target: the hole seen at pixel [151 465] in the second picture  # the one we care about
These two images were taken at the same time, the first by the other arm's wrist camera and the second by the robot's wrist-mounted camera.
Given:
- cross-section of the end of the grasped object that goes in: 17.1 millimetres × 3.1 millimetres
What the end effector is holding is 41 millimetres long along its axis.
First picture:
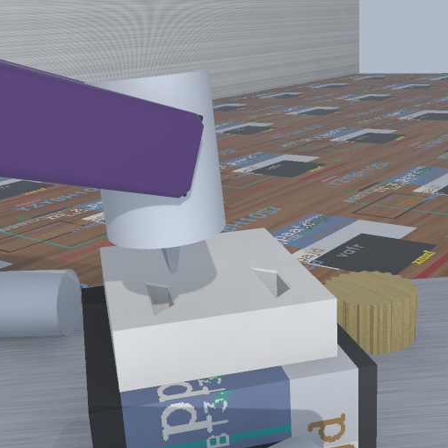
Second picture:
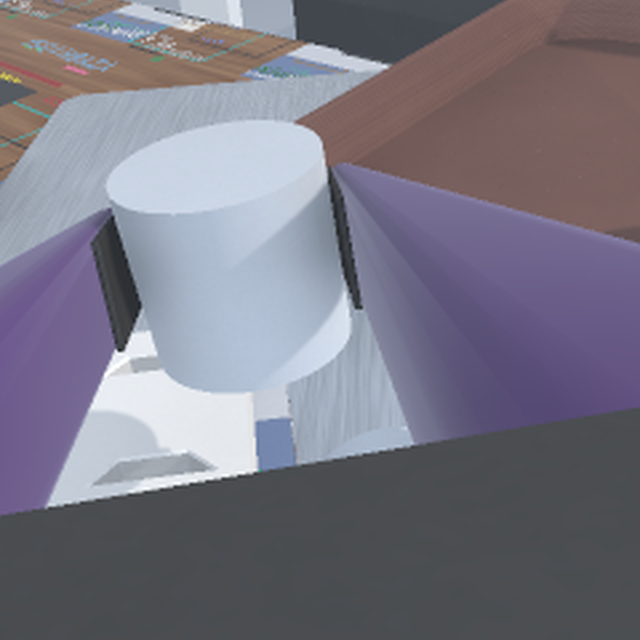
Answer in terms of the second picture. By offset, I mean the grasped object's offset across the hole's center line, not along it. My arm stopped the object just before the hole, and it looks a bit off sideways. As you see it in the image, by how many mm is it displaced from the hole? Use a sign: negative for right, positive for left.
-22 mm

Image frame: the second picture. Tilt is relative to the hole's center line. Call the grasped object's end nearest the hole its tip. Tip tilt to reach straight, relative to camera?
2.0° toward the camera.

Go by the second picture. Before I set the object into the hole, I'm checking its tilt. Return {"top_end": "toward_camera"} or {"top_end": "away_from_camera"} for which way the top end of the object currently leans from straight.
{"top_end": "toward_camera"}

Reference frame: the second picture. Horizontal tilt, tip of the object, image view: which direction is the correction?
Left
